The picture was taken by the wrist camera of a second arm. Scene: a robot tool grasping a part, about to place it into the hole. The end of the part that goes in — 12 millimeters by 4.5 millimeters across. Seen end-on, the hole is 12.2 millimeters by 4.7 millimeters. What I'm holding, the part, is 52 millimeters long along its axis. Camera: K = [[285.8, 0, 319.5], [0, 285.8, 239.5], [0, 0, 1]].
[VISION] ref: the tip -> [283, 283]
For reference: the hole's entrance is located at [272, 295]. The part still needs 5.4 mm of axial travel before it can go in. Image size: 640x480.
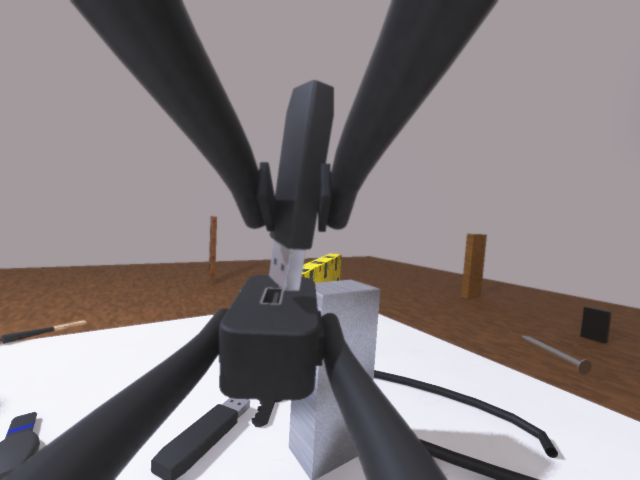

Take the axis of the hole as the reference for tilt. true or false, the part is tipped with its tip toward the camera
false
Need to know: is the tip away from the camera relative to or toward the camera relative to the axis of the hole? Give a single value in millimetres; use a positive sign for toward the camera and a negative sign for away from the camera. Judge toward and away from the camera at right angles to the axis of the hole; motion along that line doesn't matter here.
4.2
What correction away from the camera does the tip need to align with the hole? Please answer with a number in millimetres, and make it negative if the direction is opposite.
4.2
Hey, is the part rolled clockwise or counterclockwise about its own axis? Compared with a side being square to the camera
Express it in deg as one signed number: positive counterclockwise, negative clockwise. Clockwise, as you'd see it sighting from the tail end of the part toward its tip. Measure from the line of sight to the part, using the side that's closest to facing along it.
27
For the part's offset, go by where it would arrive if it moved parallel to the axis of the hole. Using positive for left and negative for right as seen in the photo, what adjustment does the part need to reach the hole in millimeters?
+2.9 mm
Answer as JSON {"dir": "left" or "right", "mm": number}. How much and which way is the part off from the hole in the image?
{"dir": "right", "mm": 2.9}
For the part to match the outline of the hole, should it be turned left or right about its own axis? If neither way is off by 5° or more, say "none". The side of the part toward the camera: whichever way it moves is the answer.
left
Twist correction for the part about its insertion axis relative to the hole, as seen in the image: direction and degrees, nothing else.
clockwise 28°
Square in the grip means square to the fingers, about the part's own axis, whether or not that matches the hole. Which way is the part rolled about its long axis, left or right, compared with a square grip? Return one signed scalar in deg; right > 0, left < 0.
28
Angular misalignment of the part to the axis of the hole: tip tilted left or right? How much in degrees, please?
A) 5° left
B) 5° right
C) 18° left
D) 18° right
A
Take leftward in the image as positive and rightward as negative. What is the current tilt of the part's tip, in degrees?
5°
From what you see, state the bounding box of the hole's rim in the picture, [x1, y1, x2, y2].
[261, 288, 282, 303]
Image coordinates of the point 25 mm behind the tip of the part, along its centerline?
[296, 196]
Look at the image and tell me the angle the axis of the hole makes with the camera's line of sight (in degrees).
69°
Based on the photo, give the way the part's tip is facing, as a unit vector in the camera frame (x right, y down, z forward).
[-0.17, 0.97, 0.19]
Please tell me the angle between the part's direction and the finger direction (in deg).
57°
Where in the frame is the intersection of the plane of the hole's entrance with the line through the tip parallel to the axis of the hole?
[282, 301]
